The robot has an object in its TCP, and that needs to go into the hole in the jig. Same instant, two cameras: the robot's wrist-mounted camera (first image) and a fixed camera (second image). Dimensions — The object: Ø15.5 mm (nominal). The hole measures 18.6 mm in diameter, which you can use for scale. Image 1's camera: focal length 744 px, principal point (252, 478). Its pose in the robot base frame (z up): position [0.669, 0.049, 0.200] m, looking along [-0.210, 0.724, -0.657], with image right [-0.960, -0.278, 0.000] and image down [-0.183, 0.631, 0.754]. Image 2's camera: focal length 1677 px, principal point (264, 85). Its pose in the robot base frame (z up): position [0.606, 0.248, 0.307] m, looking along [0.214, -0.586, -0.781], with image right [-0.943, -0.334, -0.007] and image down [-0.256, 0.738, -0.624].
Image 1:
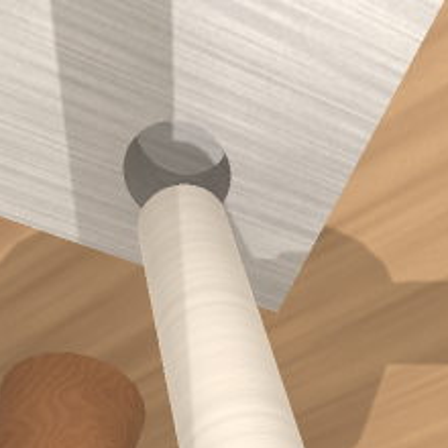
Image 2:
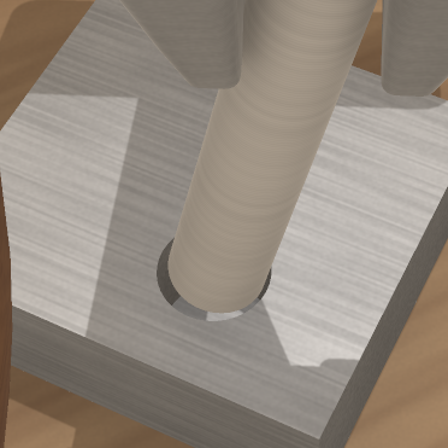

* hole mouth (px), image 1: (177, 175)
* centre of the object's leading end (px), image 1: (182, 227)
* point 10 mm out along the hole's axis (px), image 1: (173, 204)
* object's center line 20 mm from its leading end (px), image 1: (201, 298)
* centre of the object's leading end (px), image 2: (217, 268)
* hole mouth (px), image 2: (214, 270)
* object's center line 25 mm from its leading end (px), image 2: (246, 183)
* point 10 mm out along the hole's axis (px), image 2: (212, 236)
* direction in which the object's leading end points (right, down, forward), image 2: [-0.19, 0.58, 0.79]
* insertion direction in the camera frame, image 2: [0.01, 0.62, 0.78]
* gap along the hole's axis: 8.5 mm
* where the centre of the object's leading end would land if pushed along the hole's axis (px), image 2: (218, 297)
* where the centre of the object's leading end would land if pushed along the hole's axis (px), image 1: (185, 201)
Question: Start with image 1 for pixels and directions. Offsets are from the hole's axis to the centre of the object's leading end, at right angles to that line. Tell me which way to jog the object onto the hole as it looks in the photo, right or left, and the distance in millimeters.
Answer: Left, 2.0 millimeters
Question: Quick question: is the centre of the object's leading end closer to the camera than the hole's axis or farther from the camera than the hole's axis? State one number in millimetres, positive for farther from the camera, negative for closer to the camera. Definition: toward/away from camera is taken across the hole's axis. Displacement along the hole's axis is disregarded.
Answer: 4.6
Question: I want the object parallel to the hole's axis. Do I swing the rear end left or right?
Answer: left
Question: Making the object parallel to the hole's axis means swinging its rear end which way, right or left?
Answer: left
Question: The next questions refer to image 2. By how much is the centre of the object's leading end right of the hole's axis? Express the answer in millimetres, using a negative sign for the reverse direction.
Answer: 0.5
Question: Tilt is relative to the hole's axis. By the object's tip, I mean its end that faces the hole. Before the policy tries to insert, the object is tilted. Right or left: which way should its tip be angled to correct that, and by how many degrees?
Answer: Right, 11 degrees
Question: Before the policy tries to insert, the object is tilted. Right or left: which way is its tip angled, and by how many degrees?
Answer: Left, 11 degrees
